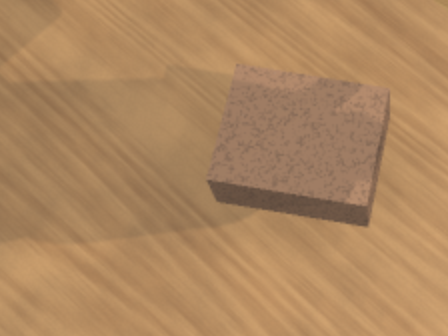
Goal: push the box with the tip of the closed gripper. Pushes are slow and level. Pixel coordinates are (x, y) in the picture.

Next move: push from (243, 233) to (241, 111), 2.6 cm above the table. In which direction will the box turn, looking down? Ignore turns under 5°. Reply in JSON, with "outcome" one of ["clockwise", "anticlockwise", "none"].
{"outcome": "clockwise"}
